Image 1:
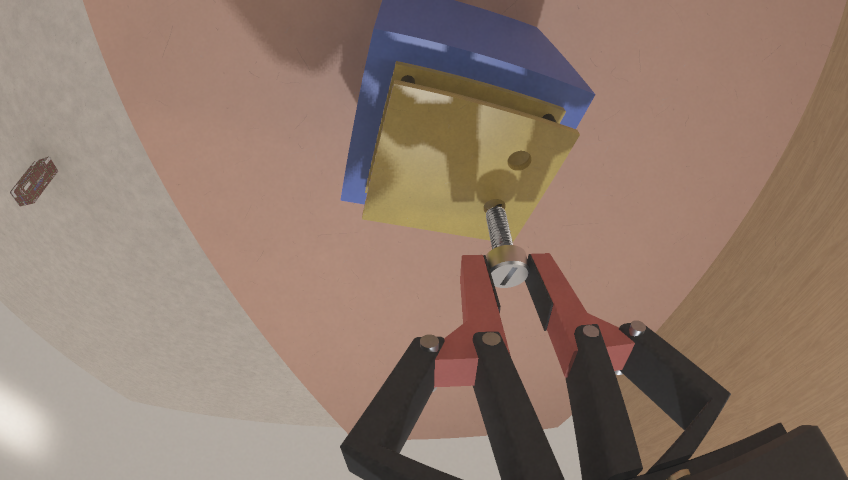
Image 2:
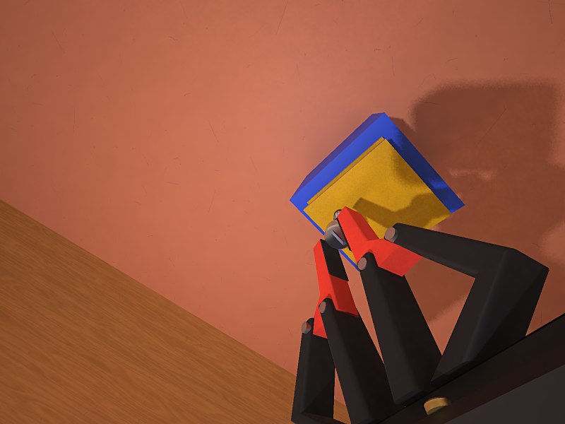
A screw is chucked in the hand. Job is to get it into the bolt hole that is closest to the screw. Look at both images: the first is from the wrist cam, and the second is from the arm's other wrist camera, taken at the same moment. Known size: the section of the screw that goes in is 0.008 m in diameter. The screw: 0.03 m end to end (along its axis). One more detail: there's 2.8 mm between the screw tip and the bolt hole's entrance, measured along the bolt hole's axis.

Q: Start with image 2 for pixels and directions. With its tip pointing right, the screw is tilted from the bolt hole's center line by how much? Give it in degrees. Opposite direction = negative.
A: 0
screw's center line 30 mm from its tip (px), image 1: x=508, y=275
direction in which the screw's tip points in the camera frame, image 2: [0.24, -0.37, 0.90]
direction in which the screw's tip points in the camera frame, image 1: [-0.03, -0.75, 0.66]
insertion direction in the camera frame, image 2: [0.24, -0.37, 0.90]
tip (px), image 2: x=340, y=216
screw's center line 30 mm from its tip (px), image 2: x=338, y=237
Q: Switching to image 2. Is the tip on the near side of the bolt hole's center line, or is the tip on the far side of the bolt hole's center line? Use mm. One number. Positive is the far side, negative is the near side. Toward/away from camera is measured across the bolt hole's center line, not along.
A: -0.2
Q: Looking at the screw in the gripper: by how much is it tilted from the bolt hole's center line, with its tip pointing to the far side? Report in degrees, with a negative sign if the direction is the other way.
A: 0
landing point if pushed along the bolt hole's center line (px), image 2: x=340, y=215
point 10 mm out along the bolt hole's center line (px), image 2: x=340, y=221
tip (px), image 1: x=495, y=213
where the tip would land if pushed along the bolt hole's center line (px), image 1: x=494, y=208
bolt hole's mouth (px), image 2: x=340, y=215
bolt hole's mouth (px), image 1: x=494, y=207
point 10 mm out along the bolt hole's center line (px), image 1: x=498, y=225
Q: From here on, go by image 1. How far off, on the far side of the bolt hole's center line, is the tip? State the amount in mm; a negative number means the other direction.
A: 0.4
